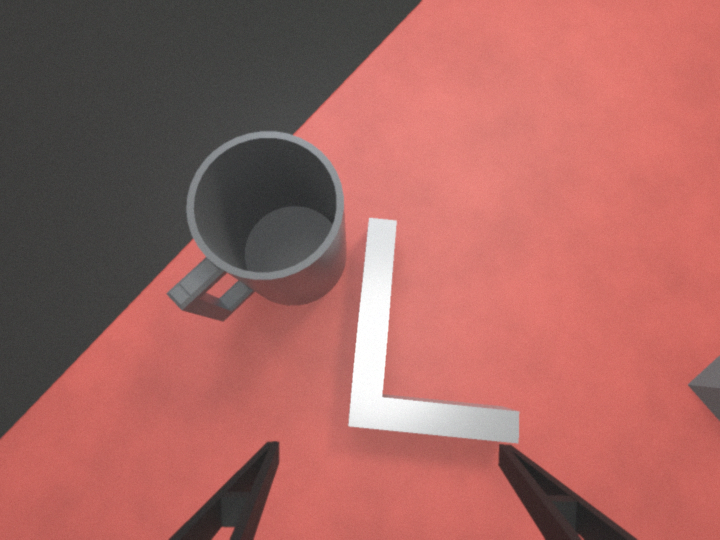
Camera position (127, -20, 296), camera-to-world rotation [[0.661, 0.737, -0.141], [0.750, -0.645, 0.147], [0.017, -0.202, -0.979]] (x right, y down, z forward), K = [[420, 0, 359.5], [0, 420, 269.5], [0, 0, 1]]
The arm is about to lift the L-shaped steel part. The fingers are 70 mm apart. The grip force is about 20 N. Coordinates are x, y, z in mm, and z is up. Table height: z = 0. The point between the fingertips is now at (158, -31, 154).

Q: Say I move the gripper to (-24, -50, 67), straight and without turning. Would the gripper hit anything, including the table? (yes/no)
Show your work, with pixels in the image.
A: Path of the gripper's tip: (389, 453) to (139, 190)
Height above the table: 154 mm to 67 mm
After 118 mm, a finger hits the mug at (290, 273).
Answer: yes
